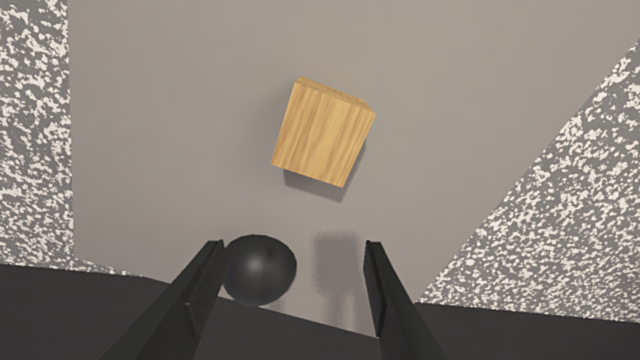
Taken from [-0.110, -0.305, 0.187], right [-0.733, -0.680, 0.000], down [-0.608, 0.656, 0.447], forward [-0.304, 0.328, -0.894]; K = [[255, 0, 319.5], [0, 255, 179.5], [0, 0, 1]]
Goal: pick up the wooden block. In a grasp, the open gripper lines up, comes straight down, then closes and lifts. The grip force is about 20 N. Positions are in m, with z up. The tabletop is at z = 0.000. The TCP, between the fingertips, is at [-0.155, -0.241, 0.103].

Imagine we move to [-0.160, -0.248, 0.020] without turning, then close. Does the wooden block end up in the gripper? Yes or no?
No

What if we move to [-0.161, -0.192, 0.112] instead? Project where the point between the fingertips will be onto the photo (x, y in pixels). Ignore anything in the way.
[235, 333]

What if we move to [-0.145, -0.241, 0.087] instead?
[281, 219]

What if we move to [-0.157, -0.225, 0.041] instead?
[290, 203]

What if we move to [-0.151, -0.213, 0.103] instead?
[249, 285]

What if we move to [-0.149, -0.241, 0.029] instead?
[297, 172]

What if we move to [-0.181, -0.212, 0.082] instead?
[301, 279]

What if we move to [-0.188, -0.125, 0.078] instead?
[227, 345]

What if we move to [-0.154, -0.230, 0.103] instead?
[276, 268]
